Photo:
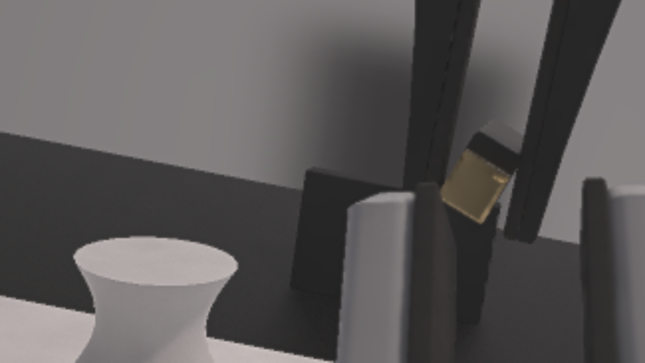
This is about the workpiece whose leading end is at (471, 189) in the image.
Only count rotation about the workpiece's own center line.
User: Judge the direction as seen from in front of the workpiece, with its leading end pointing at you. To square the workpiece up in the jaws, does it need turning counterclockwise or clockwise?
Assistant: counterclockwise
